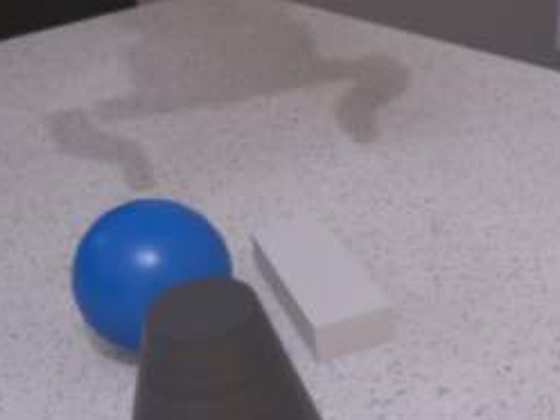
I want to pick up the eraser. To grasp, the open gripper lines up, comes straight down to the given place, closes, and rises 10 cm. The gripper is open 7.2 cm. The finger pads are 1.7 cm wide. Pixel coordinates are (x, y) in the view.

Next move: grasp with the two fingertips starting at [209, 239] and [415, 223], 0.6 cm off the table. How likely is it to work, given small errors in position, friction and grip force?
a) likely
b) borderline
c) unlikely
b
